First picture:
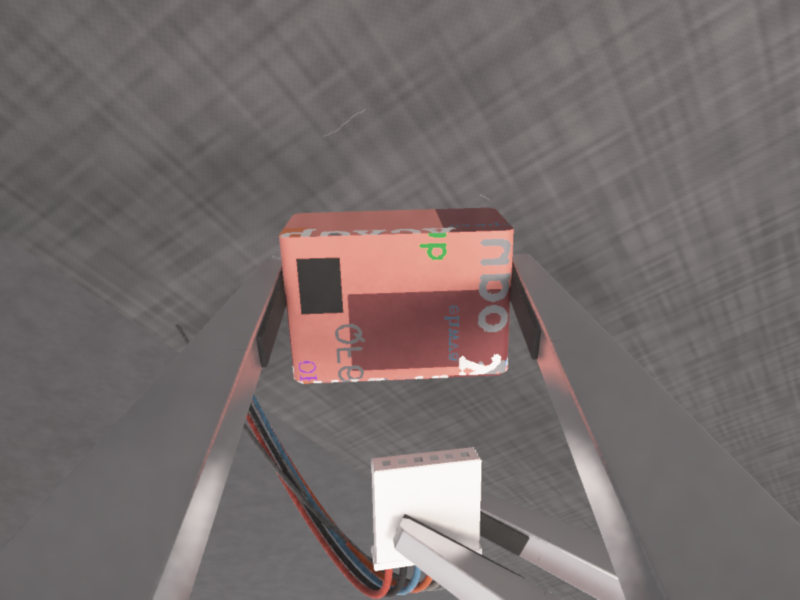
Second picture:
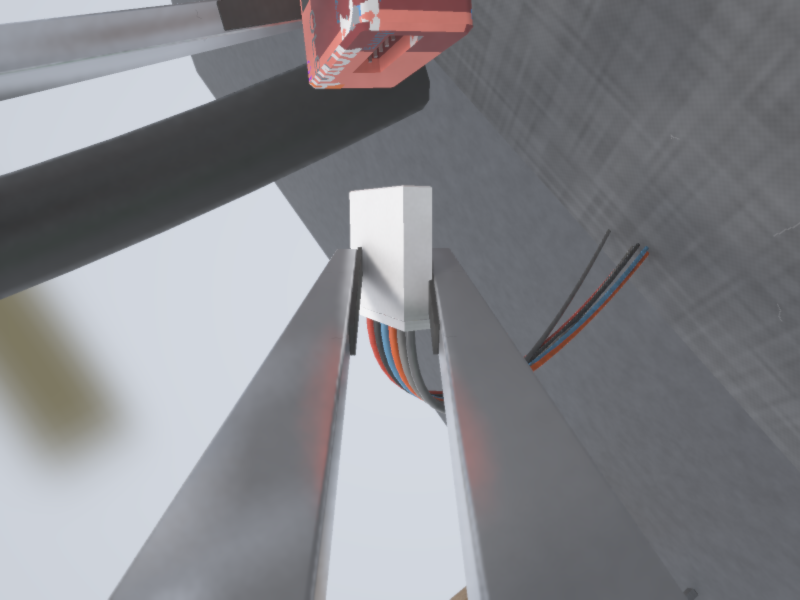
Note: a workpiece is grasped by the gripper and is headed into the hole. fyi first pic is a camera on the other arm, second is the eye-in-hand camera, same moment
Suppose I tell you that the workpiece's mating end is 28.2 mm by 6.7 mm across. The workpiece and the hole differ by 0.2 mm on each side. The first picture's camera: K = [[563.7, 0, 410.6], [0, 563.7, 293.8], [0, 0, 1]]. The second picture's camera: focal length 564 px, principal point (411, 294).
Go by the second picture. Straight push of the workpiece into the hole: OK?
Not yet. Tilt the workpiece's tail end 4.8 degrees right, pivoting on its leading end. Twist it 7.9 degrees counterclockwise, as seen from its tail end. Move the workpiece 2.1 mm right. Then guide it straight in.

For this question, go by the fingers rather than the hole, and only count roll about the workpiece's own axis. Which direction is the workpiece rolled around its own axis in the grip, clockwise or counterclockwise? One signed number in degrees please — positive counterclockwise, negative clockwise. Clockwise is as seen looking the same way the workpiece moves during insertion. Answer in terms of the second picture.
-26.5

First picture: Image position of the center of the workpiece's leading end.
(426, 458)

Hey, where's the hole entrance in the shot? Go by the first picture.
(427, 359)

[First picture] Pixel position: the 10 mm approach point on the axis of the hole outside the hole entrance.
(427, 394)

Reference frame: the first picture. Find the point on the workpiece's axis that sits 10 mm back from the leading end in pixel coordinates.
(426, 491)

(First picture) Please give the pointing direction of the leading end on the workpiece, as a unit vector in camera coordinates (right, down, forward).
[-0.01, -0.96, -0.27]

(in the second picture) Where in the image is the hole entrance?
(384, 56)

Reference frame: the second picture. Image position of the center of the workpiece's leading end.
(387, 188)

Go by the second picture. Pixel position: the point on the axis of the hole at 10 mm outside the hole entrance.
(388, 104)

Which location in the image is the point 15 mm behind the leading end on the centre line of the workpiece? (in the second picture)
(388, 255)

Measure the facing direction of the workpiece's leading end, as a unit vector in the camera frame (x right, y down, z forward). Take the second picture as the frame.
[-0.01, -0.99, -0.14]

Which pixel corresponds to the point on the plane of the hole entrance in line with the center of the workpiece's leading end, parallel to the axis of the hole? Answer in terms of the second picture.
(374, 57)

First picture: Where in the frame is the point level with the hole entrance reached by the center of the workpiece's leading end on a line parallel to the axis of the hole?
(424, 362)
